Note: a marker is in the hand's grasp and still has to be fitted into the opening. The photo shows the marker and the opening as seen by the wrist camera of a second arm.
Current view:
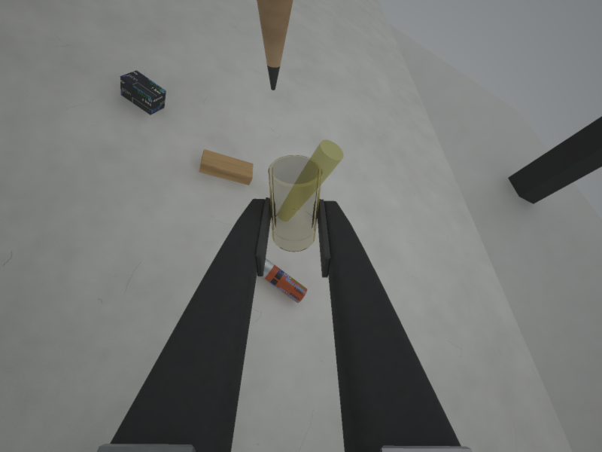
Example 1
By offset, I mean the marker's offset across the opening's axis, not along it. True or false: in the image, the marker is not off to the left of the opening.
False

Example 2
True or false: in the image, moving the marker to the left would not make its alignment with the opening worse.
False

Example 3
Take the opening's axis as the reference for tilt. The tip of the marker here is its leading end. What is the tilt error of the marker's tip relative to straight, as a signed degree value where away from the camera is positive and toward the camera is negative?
+5°

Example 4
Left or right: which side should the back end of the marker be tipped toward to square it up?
Left

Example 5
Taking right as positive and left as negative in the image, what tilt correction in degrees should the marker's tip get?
3°

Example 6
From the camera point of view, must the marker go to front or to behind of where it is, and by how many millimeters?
To front, 25.2 mm
